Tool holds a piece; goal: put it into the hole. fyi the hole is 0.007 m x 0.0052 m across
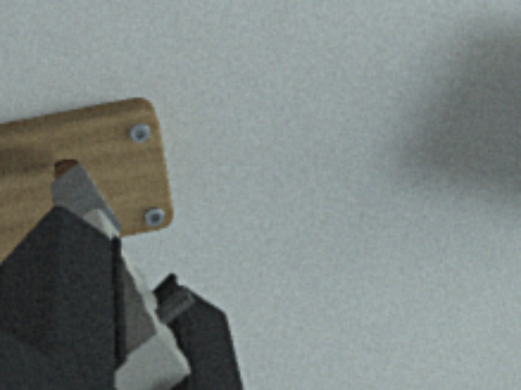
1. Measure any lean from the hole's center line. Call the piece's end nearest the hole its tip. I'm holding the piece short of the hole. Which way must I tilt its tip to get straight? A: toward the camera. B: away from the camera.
A

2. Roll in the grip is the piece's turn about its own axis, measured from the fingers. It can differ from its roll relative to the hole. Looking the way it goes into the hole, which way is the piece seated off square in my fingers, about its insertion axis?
Clockwise

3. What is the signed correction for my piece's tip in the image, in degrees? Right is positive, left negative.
7°

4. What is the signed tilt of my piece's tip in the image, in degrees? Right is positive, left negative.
-7°

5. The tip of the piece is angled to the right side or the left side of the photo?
It is angled to the left side.

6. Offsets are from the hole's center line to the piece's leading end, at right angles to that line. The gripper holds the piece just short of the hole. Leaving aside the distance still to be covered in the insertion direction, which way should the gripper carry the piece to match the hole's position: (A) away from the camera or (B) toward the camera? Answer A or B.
A

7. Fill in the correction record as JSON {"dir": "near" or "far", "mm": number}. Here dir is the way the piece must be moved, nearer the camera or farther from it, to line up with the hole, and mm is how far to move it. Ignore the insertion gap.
{"dir": "far", "mm": 2.2}

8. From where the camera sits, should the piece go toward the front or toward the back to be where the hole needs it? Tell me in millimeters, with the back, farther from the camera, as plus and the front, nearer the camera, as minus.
+2.2 mm

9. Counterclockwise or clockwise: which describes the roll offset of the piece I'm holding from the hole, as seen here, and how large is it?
Counterclockwise, 24°.

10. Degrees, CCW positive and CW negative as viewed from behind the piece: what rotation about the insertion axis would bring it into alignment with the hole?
-24°

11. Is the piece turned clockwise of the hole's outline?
No.
